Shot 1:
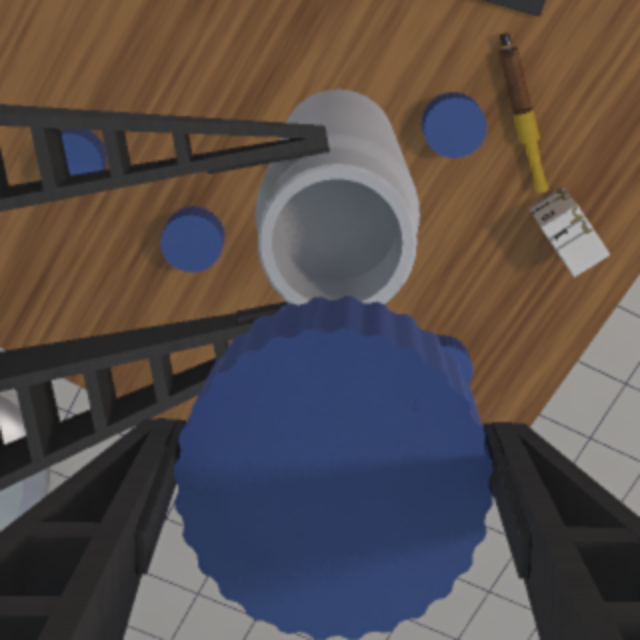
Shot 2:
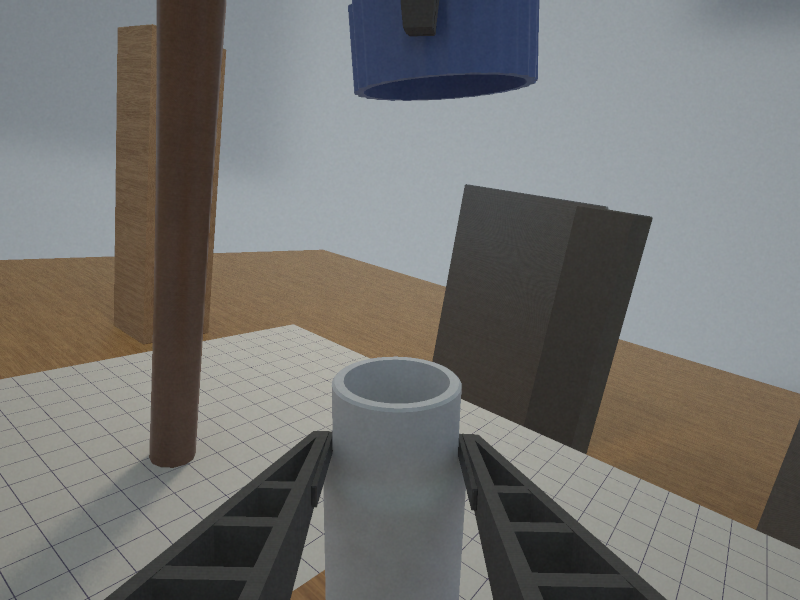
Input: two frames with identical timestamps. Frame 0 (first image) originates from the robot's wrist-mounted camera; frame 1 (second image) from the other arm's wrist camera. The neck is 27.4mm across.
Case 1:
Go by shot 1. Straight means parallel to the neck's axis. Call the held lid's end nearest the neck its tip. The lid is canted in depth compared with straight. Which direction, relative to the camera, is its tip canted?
Away from the camera
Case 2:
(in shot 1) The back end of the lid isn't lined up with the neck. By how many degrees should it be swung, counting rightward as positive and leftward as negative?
+2°
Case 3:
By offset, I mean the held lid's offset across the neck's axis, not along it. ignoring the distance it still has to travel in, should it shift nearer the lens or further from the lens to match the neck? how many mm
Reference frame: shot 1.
nearer the lens, 7.5 mm
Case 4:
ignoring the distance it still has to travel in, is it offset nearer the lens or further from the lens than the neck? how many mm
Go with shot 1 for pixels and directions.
further from the lens, 7.5 mm
